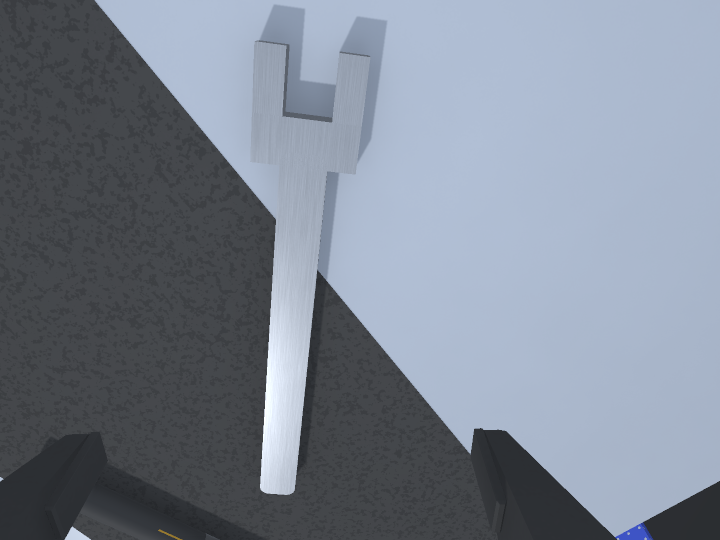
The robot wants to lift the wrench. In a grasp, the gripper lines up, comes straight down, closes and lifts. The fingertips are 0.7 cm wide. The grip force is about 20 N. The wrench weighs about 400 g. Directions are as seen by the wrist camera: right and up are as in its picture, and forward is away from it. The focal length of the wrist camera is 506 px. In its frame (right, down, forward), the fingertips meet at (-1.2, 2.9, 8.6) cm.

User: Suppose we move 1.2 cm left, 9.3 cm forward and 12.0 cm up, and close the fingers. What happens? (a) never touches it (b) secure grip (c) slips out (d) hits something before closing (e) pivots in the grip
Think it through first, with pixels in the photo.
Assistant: Open fingertips: (204, 11) and (380, 13)
Their height above the table: 0.4 cm
Way in: clear.
Between the pads: nothing. They close 0.6 cm to the side of it.
Answer: a
